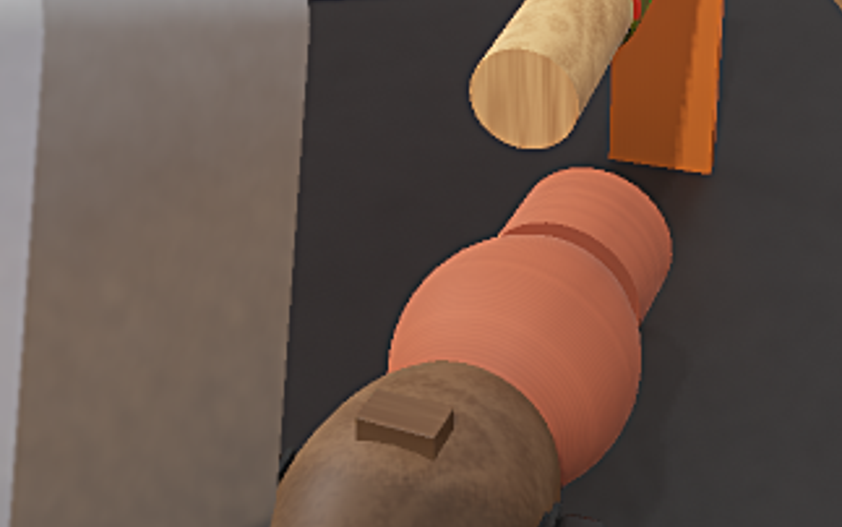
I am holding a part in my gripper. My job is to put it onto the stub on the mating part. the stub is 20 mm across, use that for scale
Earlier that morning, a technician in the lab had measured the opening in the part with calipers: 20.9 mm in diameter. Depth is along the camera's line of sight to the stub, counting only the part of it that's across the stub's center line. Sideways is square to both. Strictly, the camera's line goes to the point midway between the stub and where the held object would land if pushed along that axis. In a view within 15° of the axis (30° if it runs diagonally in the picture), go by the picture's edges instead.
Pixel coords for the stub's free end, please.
[523, 99]

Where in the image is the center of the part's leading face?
[596, 237]

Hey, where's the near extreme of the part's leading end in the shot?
[629, 181]

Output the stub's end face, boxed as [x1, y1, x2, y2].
[470, 48, 578, 149]

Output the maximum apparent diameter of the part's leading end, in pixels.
159

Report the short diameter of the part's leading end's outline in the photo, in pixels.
127

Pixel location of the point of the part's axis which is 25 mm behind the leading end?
[545, 318]

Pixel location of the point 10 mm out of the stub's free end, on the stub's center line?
[505, 127]

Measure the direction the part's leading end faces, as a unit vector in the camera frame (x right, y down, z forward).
[0.28, -0.37, 0.88]

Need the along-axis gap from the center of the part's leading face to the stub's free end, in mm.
4

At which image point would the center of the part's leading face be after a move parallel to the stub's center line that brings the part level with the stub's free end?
[601, 225]

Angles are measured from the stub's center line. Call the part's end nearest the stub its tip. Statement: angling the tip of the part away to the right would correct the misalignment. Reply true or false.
false

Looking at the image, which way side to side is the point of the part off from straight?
Right

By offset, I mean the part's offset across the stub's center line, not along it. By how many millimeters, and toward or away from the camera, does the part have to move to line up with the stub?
16 mm toward the camera.

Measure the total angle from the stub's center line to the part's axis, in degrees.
4
